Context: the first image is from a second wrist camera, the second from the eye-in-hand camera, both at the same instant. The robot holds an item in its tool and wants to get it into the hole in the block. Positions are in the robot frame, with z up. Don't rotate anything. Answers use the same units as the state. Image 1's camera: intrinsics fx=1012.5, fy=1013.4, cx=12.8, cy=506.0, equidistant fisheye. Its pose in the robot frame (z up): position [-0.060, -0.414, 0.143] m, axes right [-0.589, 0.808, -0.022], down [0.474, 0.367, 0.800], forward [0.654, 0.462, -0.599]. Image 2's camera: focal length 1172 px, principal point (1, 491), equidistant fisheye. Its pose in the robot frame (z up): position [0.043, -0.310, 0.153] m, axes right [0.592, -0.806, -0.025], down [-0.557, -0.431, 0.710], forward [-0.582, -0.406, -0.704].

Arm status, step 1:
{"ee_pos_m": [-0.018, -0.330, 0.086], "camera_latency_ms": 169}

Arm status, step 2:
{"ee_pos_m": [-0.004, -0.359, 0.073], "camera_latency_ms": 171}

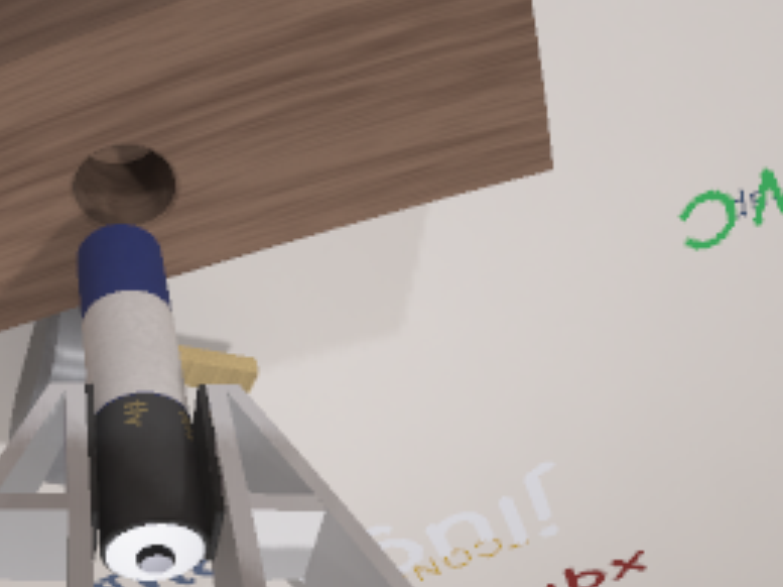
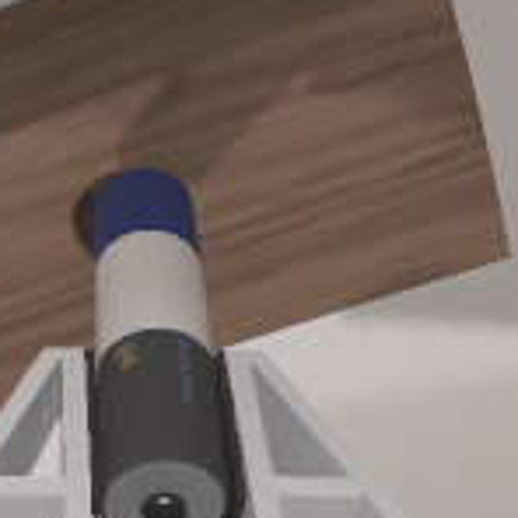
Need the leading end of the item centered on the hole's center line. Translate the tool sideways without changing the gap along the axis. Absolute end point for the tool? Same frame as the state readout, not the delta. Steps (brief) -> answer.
Now at [-0.004, -0.359, 0.073]
Move by [-0.005, -0.003, 0.000]
x: -0.004 - 0.005 = -0.009
y: -0.359 - 0.003 = -0.362
z: 0.073 + 0.000 = 0.073
Answer: [-0.009, -0.362, 0.073]
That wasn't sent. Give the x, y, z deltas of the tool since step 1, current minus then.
[0.014, -0.029, -0.013]
